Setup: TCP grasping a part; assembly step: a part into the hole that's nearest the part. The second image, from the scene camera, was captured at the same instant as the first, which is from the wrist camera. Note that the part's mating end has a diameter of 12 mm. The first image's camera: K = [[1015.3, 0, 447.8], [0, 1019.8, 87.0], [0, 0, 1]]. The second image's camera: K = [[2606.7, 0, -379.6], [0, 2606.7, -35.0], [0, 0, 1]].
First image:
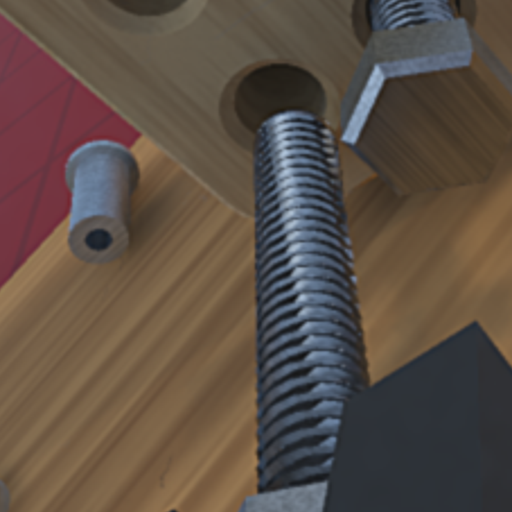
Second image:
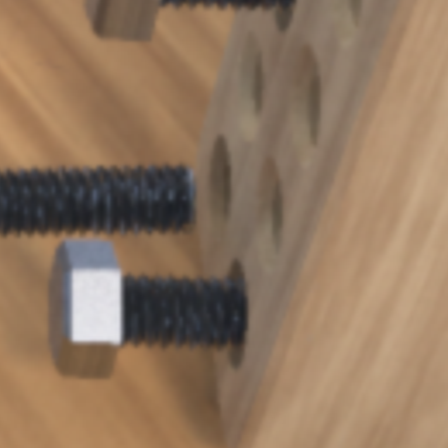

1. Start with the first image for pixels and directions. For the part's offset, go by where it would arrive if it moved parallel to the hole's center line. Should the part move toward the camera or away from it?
toward

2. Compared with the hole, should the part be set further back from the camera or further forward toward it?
Further forward

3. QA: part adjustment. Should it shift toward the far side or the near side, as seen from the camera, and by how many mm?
Near side, 2.6 mm

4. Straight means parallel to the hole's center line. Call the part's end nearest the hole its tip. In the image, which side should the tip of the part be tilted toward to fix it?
Right

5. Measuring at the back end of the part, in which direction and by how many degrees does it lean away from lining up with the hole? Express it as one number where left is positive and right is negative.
-3°

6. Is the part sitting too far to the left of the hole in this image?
No

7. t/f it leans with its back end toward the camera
true

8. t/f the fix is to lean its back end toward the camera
false

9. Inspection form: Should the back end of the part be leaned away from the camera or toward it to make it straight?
The back end should be leaned 2° away from the camera.
